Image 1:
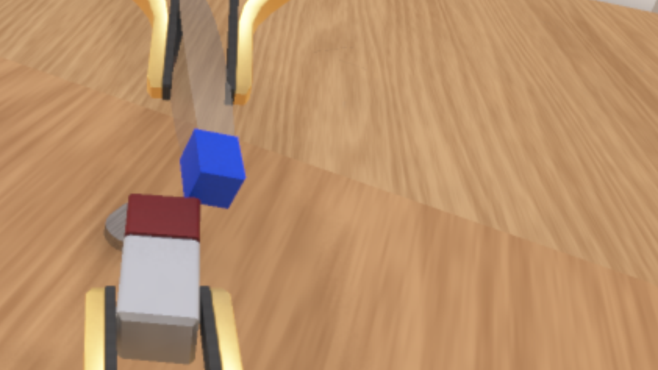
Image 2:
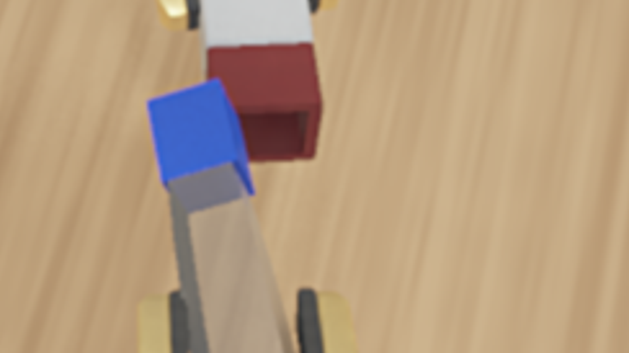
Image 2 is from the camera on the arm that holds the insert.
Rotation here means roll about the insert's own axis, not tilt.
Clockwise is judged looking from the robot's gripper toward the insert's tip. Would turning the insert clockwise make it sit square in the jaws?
yes
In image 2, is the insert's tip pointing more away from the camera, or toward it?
away
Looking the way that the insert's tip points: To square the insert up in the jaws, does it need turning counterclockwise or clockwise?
clockwise
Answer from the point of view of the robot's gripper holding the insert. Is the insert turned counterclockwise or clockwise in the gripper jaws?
counterclockwise
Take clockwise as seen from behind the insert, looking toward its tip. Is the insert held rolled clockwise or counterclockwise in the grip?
counterclockwise
